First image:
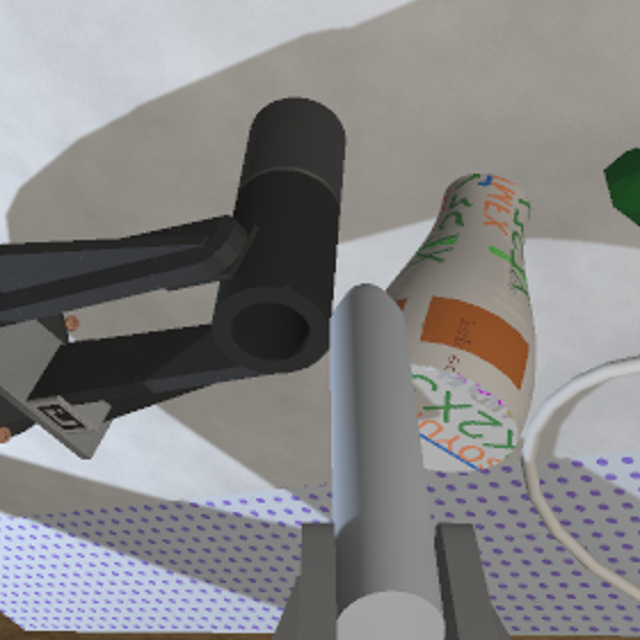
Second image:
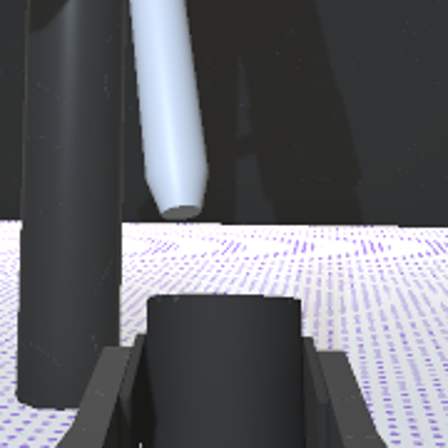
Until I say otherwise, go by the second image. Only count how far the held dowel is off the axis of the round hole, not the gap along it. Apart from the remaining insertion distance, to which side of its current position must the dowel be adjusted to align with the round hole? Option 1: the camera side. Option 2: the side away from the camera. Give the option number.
1

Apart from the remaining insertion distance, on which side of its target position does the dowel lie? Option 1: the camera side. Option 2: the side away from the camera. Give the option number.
2

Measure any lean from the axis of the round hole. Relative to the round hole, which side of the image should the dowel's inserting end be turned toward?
Left

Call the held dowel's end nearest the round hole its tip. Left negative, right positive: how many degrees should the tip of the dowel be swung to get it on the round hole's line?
-8°

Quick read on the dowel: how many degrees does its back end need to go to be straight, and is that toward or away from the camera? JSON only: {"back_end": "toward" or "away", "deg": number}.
{"back_end": "toward", "deg": 11}

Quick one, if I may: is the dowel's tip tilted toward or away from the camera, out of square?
Toward

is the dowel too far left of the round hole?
yes

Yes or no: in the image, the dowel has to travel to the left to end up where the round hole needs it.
No

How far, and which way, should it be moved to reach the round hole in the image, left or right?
8.5 mm right
